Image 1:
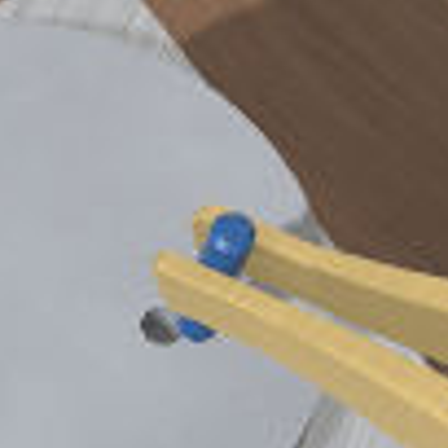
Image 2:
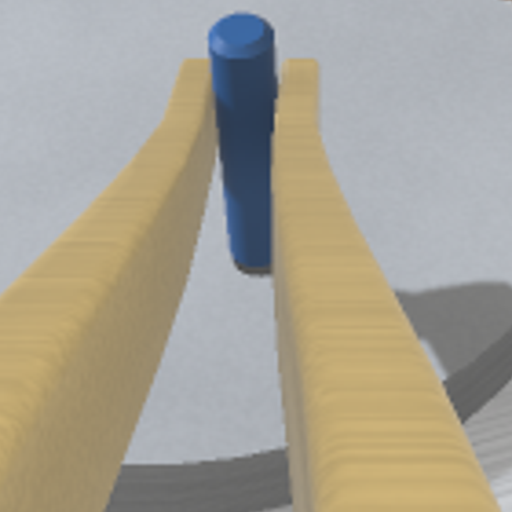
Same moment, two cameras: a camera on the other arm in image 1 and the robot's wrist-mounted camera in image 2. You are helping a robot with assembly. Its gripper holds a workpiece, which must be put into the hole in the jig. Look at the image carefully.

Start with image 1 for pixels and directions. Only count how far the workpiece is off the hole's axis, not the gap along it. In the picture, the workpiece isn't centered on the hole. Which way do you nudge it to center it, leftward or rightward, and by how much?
Leftward, 5 mm

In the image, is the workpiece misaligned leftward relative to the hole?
No

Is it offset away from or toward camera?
Toward

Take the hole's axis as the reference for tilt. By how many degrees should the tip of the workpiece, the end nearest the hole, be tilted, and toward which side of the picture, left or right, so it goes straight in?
4.7° to the right

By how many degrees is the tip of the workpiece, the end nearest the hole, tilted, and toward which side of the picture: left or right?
4.7° to the left

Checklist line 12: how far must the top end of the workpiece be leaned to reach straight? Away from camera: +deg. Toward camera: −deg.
3.8°
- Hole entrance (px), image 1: (162, 325)
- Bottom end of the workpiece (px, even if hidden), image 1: (196, 325)
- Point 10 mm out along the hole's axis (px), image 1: (167, 290)
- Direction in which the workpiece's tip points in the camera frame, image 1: [-0.11, 0.37, 0.92]
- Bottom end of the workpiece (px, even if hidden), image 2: (258, 249)
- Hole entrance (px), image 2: (261, 255)
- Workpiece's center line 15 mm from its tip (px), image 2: (249, 143)
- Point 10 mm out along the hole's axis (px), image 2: (258, 183)
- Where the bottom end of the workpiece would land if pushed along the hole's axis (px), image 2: (260, 293)
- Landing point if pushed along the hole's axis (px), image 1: (192, 346)
